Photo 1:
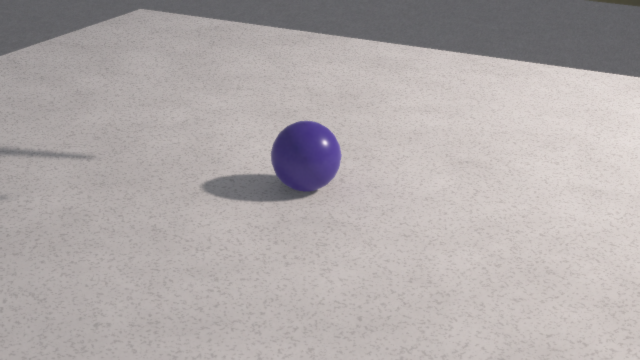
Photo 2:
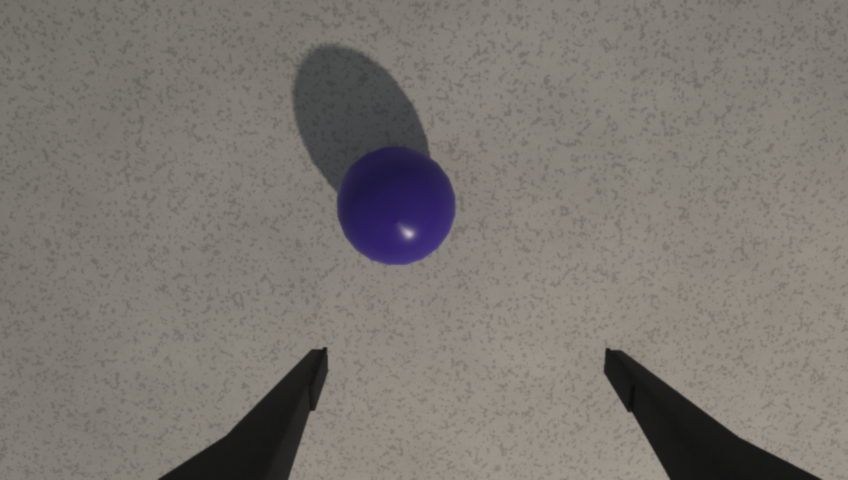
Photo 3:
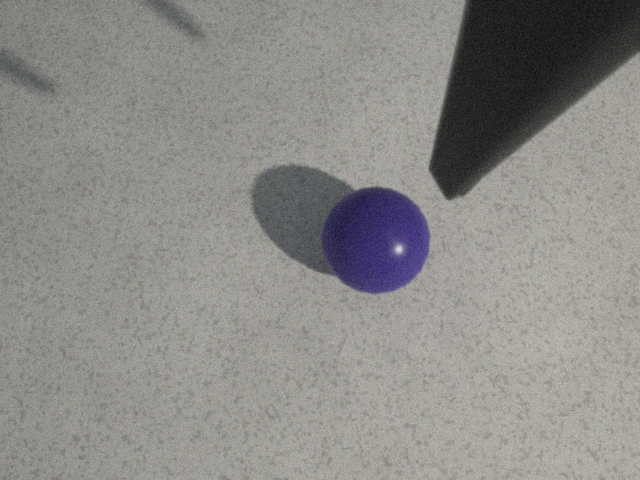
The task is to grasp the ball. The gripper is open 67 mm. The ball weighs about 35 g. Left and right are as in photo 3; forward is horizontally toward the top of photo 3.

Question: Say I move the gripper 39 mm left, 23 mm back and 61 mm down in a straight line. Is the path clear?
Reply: Yes.
